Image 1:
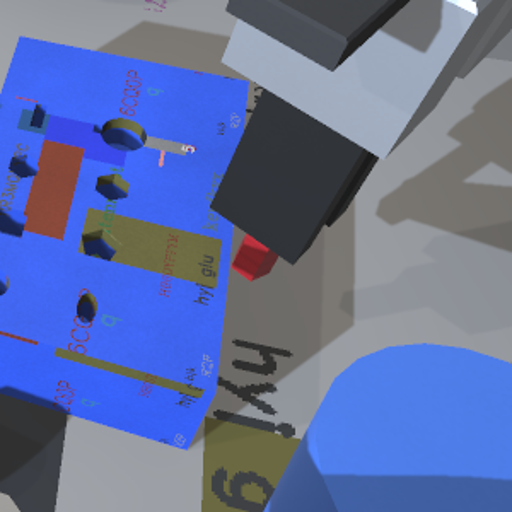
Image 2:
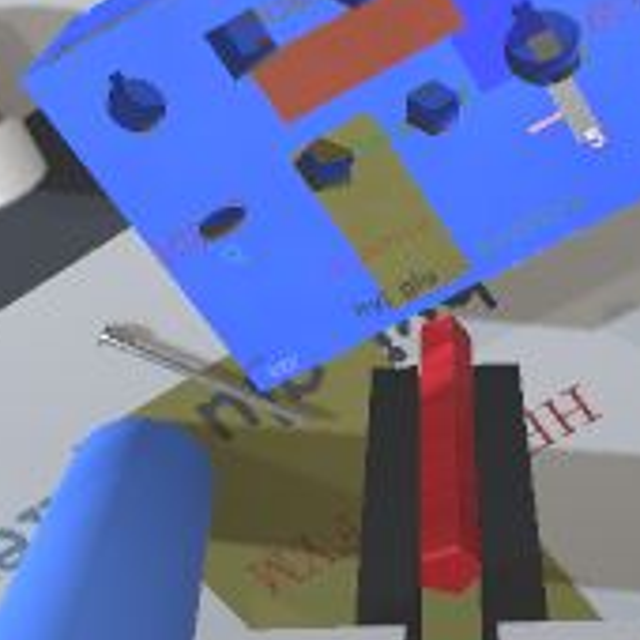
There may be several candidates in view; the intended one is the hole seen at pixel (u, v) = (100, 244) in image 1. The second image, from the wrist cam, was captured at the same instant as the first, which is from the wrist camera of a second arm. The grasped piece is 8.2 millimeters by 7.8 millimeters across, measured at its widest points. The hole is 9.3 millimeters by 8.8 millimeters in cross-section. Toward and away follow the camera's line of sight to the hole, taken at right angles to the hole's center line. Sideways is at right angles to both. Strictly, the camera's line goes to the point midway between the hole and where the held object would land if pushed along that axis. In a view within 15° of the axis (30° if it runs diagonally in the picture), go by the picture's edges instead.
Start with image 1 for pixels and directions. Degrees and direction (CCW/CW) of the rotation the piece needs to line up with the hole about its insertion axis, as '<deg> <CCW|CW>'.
29 CCW
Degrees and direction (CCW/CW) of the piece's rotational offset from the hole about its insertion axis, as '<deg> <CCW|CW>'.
29 CW
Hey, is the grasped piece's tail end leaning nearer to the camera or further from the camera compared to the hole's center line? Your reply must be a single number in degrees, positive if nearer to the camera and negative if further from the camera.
1
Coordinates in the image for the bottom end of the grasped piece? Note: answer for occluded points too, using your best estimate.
(248, 266)
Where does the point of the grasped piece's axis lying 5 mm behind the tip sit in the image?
(255, 254)
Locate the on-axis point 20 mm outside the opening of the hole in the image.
(114, 193)
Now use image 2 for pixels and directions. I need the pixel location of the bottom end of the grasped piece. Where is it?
(443, 334)
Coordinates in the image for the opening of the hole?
(326, 166)
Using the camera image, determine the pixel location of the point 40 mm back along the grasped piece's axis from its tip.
(447, 516)
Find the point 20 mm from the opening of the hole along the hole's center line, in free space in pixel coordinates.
(316, 228)
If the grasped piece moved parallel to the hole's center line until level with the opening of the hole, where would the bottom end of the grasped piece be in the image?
(443, 322)
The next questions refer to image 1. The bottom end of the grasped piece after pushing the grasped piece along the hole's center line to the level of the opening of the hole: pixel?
(244, 275)
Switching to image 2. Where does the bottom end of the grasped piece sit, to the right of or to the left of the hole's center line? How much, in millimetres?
Right, 19.1 mm
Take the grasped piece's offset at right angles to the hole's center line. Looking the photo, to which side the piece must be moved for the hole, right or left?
Left
